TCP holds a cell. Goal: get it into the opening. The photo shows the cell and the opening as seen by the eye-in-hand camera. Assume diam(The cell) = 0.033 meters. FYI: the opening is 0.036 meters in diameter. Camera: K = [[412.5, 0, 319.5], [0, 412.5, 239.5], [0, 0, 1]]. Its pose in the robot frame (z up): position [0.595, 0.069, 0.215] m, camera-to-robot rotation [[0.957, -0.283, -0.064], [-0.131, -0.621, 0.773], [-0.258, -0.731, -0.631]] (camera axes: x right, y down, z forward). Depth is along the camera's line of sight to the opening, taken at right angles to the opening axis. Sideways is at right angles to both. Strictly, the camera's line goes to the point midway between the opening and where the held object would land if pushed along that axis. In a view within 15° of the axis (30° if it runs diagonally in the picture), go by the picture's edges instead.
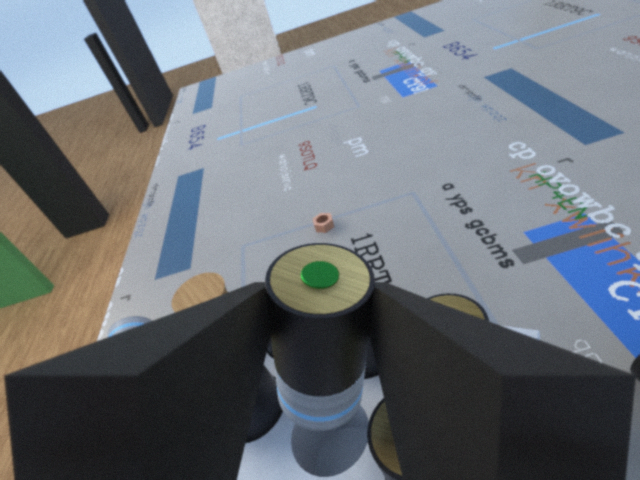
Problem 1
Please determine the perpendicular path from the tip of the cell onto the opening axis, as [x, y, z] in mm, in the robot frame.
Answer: [-6.7, -0.8, -0.5]
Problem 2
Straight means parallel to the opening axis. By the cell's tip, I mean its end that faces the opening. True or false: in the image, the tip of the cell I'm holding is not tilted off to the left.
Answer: False
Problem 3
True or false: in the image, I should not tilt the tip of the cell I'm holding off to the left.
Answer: True
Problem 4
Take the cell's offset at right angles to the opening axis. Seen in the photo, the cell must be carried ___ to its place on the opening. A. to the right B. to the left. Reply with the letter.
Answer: B
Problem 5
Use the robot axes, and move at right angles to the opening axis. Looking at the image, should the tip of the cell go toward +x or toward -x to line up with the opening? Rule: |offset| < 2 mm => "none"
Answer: -x
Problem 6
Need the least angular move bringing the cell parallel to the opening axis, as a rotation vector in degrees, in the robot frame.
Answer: [-3, -20, 1]
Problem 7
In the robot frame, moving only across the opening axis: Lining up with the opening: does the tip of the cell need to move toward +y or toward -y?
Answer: -y
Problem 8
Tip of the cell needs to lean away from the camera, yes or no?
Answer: No
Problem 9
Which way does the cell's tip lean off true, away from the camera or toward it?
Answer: Away
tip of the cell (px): (319, 389)
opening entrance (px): (329, 432)
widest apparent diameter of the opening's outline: 87 px
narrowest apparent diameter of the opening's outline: 74 px
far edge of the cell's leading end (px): (300, 358)
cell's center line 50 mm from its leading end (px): (319, 301)
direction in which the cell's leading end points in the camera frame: [0.00, 0.79, 0.62]
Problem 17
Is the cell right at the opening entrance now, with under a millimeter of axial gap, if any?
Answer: no
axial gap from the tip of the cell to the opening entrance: 30 mm
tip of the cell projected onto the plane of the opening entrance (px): (343, 426)
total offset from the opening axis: 7 mm
